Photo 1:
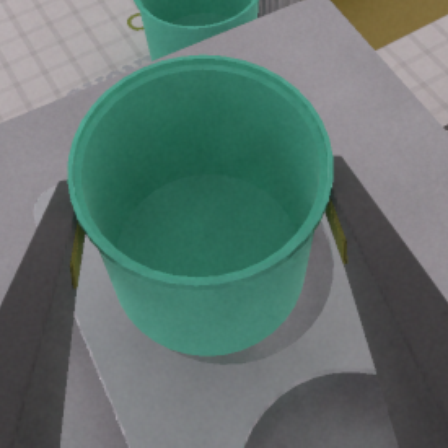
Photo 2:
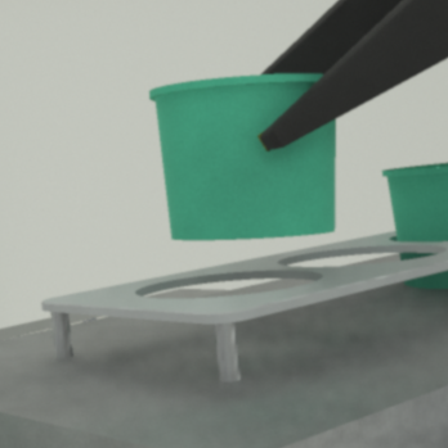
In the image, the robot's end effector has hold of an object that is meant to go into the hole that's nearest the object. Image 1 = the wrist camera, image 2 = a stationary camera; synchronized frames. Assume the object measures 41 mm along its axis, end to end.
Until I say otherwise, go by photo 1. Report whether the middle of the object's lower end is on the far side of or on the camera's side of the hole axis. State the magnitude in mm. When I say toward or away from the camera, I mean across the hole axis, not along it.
camera's side, 6.8 mm
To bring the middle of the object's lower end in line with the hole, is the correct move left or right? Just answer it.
right
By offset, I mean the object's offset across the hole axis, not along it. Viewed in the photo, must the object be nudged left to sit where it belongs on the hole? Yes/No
No
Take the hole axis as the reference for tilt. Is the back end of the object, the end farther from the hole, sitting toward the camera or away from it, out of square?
Toward the camera
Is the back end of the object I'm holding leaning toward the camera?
Yes.
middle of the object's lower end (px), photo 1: x=208, y=257
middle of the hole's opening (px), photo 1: x=226, y=258
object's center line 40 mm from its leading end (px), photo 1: x=199, y=160
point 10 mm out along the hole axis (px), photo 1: x=224, y=236
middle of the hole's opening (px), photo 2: x=227, y=283
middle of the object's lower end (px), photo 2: x=252, y=234
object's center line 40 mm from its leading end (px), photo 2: x=244, y=89
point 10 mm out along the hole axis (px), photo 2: x=224, y=247
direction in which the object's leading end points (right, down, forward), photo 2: [0.06, 1.00, 0.01]
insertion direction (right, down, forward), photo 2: [0.10, 0.99, 0.03]
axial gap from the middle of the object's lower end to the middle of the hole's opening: 13.0 mm
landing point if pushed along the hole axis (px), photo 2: x=256, y=281
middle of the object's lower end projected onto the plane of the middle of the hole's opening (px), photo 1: x=210, y=286
